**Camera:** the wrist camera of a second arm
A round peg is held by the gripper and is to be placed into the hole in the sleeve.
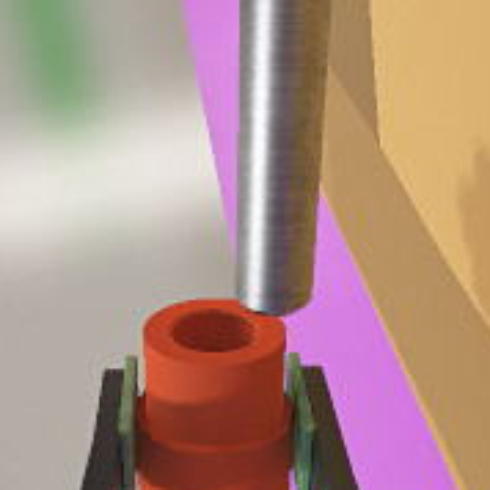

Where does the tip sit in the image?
[273, 304]
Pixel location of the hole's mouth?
[214, 329]
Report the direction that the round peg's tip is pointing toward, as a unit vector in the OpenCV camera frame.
[0.02, 0.85, 0.52]
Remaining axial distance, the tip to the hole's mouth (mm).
8.4 mm
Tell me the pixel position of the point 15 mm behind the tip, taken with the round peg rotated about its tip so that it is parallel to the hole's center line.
[278, 168]
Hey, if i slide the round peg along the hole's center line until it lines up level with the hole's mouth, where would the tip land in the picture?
[270, 371]
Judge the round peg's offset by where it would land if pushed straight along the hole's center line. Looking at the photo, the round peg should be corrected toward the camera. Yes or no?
No
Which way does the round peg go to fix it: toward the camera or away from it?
Away from the camera, 9.8 mm.
